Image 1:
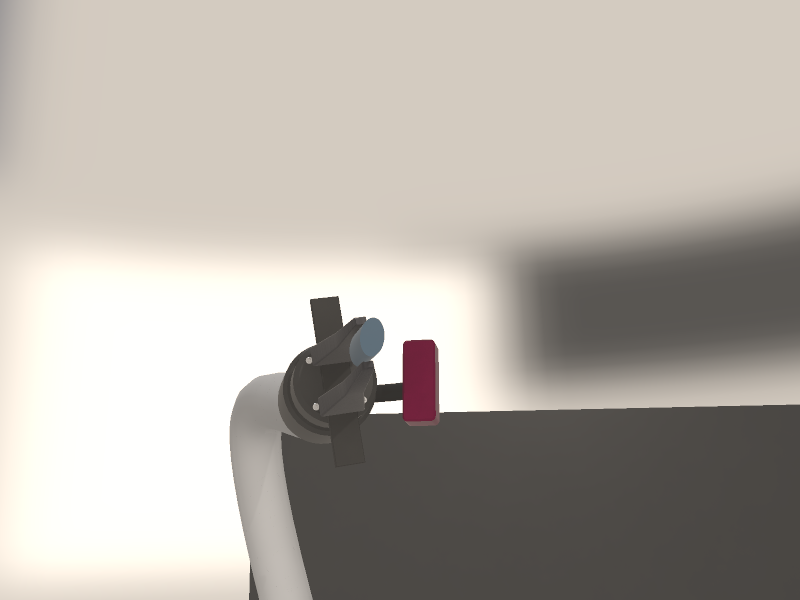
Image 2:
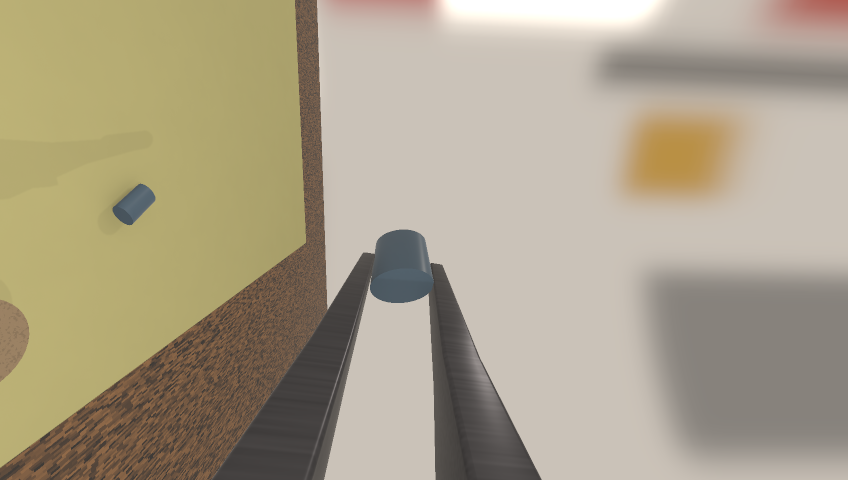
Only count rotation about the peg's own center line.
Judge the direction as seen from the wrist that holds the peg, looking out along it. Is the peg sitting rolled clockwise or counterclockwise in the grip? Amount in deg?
counterclockwise, 15 degrees
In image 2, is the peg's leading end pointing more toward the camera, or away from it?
away
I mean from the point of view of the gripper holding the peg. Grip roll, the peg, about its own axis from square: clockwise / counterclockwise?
counterclockwise
